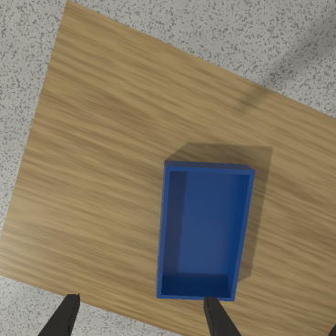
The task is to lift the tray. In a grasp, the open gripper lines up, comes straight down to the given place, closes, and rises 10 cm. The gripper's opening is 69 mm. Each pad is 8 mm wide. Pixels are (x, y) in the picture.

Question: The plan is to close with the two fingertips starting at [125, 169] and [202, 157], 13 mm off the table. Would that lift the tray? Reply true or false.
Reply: false
